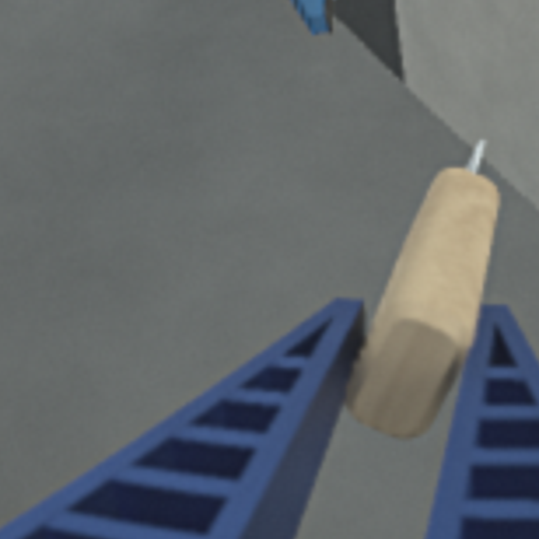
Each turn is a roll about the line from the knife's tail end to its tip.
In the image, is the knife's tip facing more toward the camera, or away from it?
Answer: Away

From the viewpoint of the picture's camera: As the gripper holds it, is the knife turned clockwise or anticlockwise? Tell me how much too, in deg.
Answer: Clockwise, 25°

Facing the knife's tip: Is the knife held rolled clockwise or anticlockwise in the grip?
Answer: Anticlockwise
